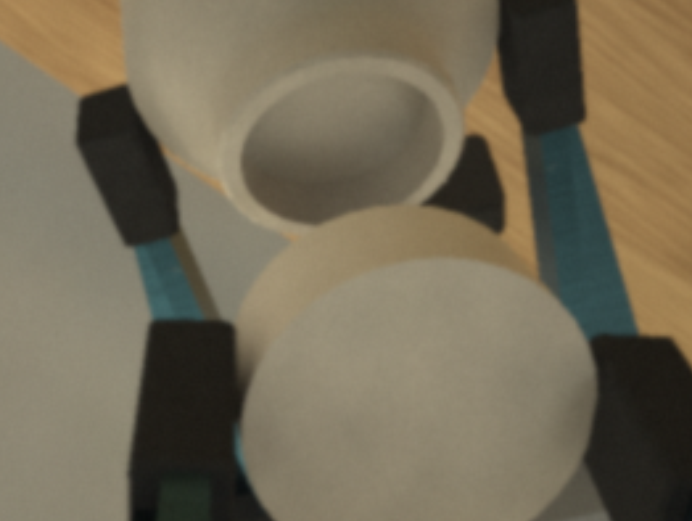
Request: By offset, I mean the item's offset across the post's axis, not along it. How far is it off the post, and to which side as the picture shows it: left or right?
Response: 1.5 mm to the left

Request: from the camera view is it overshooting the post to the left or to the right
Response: to the left

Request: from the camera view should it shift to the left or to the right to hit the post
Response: to the right

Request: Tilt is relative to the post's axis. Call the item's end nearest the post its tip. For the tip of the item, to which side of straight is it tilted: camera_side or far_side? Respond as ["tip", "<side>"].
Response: ["tip", "far_side"]

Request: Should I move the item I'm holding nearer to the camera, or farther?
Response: I should move it nearer.

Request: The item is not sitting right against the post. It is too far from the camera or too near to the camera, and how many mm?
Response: Too far from the camera, by 6.7 mm.

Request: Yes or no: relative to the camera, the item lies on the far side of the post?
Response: Yes

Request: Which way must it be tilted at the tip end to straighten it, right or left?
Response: right
